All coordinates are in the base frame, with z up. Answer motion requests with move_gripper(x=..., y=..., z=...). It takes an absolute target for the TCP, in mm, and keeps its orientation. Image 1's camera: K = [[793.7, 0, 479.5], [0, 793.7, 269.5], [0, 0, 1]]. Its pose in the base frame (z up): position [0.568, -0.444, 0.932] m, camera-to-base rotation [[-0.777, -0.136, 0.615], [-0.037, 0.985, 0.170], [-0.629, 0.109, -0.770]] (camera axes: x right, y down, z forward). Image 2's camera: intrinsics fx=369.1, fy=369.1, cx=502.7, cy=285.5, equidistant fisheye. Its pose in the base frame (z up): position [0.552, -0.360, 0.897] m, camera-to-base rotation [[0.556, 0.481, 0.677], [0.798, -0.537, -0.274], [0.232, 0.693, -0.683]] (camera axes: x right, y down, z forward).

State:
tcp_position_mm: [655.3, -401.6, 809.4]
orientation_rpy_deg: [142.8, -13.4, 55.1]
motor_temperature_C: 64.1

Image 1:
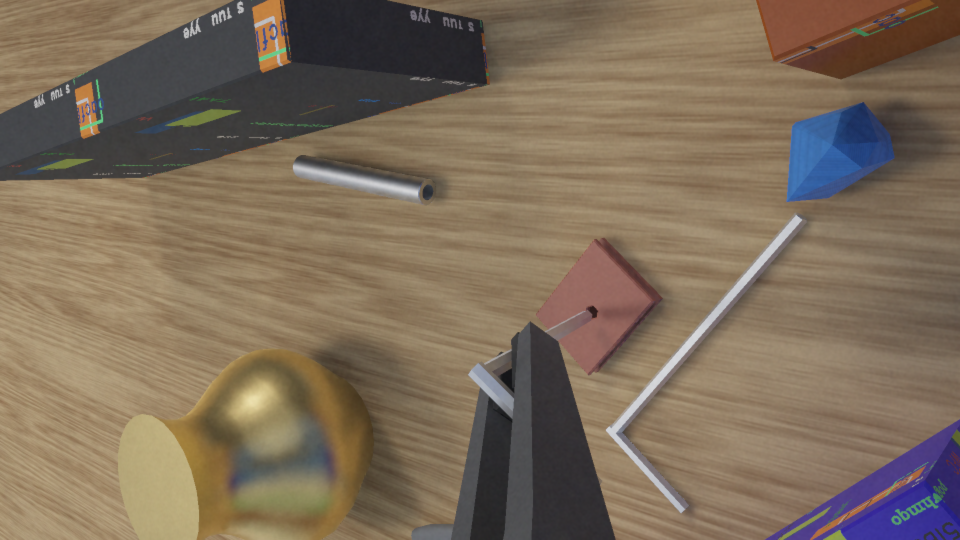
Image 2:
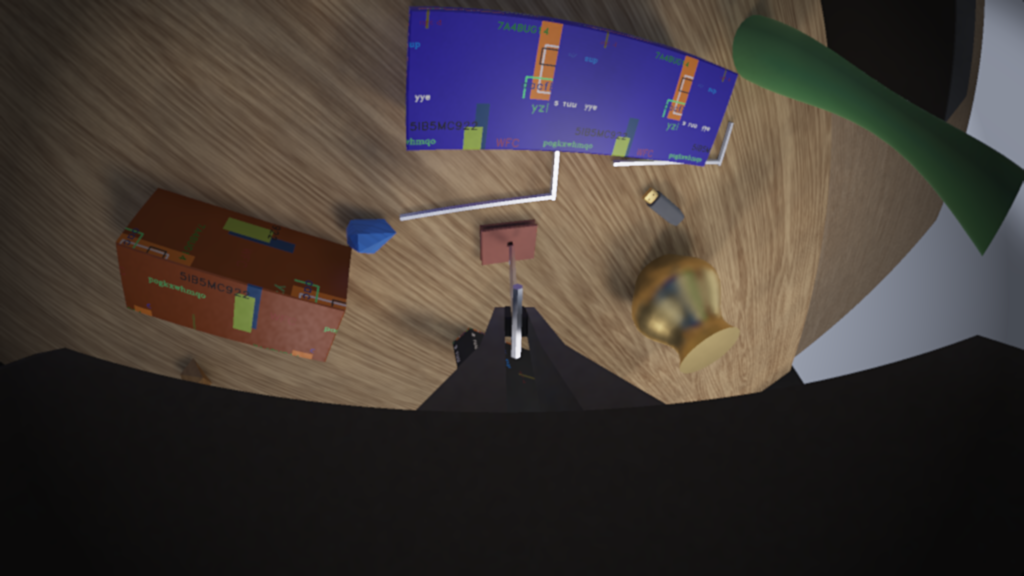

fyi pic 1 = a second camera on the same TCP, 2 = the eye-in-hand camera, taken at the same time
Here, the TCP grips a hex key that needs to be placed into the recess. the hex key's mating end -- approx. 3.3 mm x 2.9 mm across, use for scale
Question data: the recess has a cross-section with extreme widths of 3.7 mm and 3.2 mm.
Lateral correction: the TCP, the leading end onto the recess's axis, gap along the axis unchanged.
move_gripper(x=656.2, y=-401.8, z=809.4)
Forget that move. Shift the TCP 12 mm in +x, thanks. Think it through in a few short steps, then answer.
Now at [655.3, -401.6, 809.4]
Move by [12.0, 0.0, 0.0]
x: 655.3 + 12.0 = 667.3
y: -401.6 + 0.0 = -401.6
z: 809.4 + 0.0 = 809.4
Answer: move_gripper(x=667.3, y=-401.6, z=809.4)
